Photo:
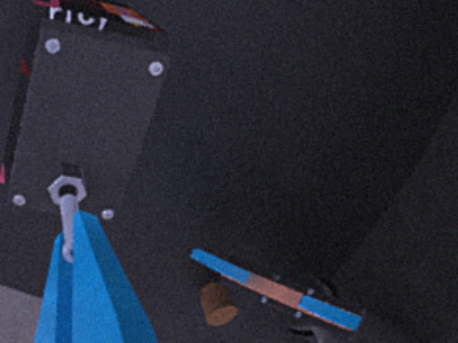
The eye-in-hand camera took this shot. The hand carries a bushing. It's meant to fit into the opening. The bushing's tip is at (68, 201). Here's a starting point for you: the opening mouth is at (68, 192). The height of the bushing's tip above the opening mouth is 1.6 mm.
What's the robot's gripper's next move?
Swing the bushing's back end 3.1° left and 6.1° away from the camera, pivoting on its leading end. Shift the bushing 3 mm towards the camera. Then guide it straight in.
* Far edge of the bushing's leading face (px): (69, 208)
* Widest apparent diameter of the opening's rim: 20 px
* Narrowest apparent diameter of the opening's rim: 16 px
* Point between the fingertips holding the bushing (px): (74, 225)
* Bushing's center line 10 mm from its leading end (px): (70, 215)
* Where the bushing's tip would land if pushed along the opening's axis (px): (68, 199)
